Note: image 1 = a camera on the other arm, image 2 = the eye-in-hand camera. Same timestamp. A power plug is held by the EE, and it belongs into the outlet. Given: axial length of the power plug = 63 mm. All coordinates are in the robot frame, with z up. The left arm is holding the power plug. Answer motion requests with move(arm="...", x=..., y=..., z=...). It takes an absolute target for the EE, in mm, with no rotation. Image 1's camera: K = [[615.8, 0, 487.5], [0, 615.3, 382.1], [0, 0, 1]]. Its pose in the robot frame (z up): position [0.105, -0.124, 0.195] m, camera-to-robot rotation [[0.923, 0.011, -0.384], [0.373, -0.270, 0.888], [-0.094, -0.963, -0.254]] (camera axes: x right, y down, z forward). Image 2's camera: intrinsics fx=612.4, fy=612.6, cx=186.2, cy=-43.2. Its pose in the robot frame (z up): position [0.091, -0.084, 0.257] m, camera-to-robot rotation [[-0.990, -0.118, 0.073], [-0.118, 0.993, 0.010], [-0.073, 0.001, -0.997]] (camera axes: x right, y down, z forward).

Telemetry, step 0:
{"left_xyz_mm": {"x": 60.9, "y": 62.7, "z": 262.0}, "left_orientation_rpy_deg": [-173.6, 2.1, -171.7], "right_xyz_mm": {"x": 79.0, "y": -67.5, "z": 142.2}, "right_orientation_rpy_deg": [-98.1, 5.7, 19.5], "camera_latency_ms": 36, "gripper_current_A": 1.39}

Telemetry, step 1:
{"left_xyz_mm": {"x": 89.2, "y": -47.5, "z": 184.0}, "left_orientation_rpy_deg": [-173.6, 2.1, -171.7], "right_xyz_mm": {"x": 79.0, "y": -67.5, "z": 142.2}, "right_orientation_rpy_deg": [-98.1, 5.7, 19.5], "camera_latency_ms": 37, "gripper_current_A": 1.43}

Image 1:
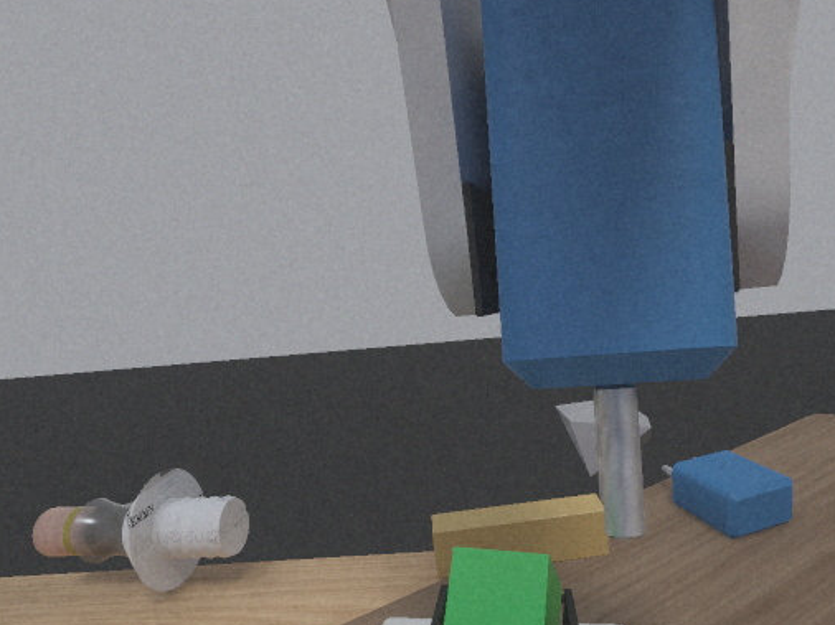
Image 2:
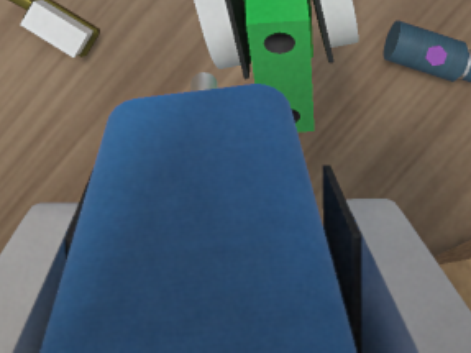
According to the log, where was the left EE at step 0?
{"x": 60.9, "y": 62.7, "z": 262.0}
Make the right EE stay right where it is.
move(arm="right", x=79.0, y=-67.5, z=142.2)
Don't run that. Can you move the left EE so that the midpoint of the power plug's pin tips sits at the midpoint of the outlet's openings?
move(arm="left", x=78.6, y=-57.2, z=181.2)
